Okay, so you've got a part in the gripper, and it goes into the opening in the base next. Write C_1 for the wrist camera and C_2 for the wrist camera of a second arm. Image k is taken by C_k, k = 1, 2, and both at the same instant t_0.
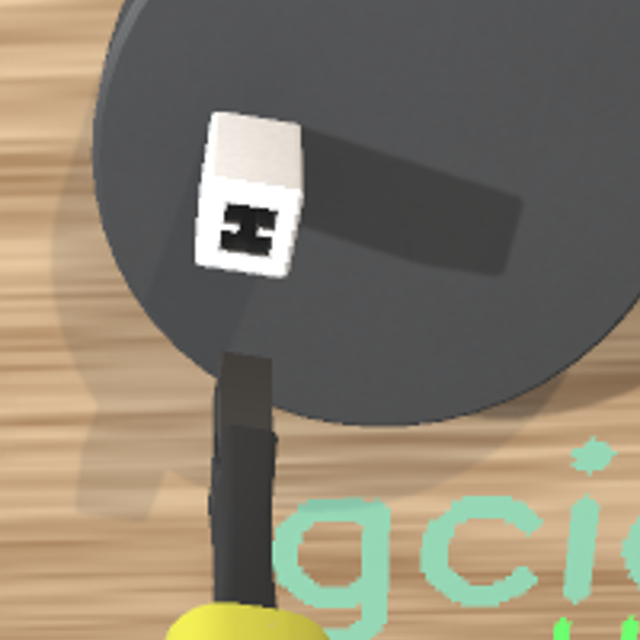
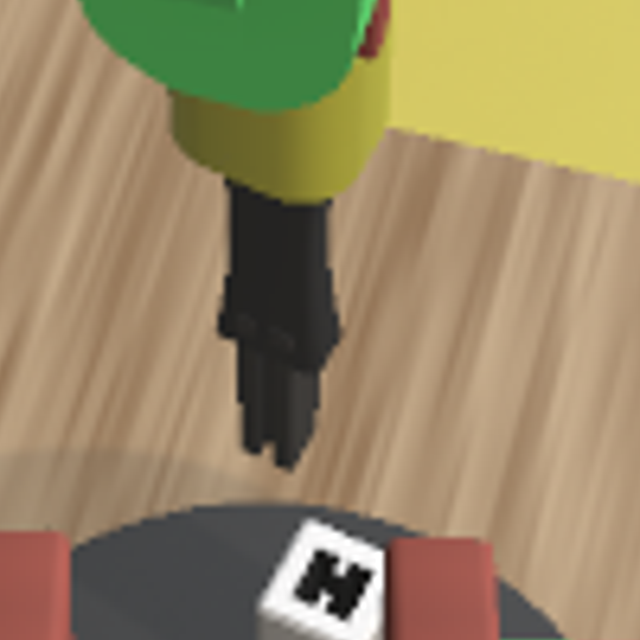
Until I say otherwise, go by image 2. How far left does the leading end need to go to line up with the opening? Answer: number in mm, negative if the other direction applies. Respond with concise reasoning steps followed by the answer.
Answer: Leading end at (278, 440), opening at (332, 584)
Gap along the axis ≈ 15.8 mm
Pushed straight in, it lands at (276, 565)
Its miss has a component of 56.4 px left
Scale that way ≈ 15.73 px/mm
Offset = 56.4 / 15.73 = 3.6 mm
Answer: -3.6
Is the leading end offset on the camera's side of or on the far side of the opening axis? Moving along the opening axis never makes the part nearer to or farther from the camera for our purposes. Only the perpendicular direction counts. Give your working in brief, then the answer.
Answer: Image 2: leading end at (278, 440), opening at (332, 584)
Image 1: leading end at (242, 375), opening at (248, 230)
Let g be the gap along the axis, d the offset away from image 2's camera, and s the offset to the right in image 2
s ≈ -3.6 mm
In image 2 it looks 8.4 mm out along the axis: 0.47 g + 0.88 d + 0.01 s = 8.4
In image 1 it looks -0.2 mm across the axis (right is positive): -0.96 d - 0.28 s = -0.2
Solving: g = 15.6 mm, d = 1.3 mm
Answer: Far side
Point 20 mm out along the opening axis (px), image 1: (244, 357)
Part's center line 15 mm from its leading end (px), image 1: (242, 491)
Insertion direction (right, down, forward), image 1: [0.02, -0.60, 0.80]
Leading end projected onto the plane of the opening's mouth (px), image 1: (244, 275)
